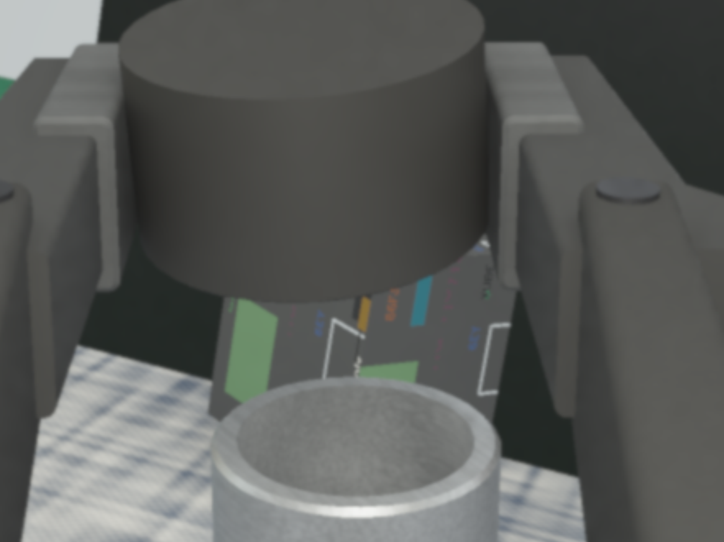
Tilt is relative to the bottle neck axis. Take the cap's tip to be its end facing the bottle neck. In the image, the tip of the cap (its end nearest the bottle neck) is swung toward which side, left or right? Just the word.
right
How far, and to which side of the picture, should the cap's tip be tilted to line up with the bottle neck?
3.5° to the left
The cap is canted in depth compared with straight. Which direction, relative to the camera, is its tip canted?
Away from the camera
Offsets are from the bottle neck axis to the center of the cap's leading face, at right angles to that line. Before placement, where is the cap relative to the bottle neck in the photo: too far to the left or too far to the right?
It's too far to the left.
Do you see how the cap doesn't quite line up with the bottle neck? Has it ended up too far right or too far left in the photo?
It's ended up too far left.
